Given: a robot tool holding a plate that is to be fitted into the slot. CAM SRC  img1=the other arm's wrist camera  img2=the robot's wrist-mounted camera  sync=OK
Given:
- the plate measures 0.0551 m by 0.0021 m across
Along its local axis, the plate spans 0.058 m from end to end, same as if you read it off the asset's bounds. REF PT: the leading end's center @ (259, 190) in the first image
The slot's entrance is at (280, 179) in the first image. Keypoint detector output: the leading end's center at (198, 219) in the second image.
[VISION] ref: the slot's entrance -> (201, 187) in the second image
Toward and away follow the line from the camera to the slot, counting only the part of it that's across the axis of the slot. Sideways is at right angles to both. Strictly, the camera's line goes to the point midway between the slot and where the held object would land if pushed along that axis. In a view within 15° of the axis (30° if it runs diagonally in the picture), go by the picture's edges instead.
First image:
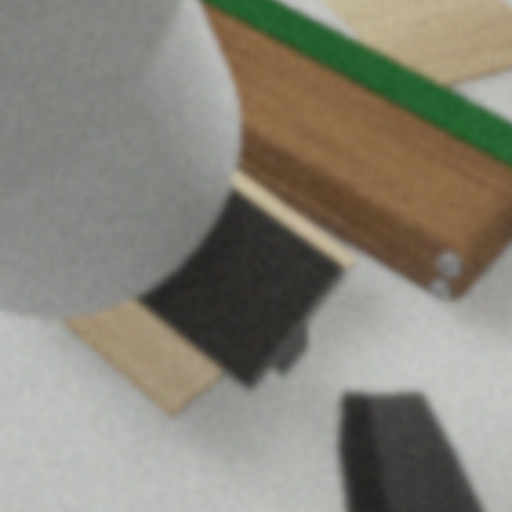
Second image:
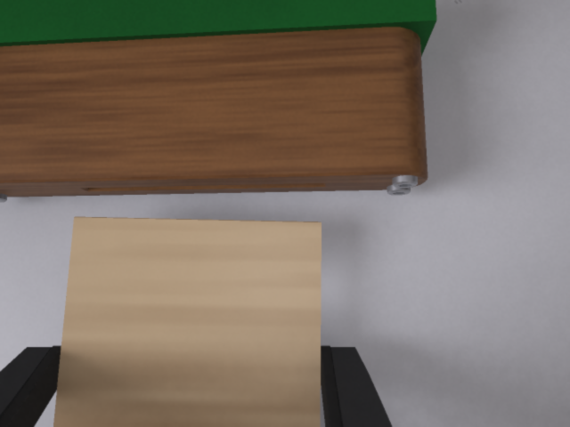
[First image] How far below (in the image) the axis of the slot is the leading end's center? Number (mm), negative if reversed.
-1

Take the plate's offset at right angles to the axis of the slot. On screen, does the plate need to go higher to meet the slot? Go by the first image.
No

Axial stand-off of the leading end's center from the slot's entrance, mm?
8 mm

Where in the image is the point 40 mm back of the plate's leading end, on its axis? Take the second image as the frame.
(188, 407)

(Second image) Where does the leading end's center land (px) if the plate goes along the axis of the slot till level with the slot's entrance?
(199, 186)

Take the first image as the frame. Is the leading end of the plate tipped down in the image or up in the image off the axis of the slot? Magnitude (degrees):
Down, 1°

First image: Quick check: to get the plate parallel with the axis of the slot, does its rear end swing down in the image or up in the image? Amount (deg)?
Down, 1°

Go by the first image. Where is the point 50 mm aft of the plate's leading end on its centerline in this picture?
(97, 305)

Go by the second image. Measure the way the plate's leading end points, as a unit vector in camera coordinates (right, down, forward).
[0.02, -0.99, 0.16]

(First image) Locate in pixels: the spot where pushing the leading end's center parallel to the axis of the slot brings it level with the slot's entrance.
(280, 174)

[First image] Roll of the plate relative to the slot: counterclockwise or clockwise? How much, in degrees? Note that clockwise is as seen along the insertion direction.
Clockwise, 5°

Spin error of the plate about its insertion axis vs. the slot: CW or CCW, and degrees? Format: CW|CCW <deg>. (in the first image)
CW 5

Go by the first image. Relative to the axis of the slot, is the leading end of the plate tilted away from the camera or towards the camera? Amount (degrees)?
Towards, 1°

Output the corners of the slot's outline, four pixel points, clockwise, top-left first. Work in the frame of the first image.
(187, 118), (382, 235), (380, 245), (186, 128)

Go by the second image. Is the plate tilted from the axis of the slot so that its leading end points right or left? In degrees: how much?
Right, 1°

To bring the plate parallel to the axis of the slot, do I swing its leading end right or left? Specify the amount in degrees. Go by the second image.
Left, 1°
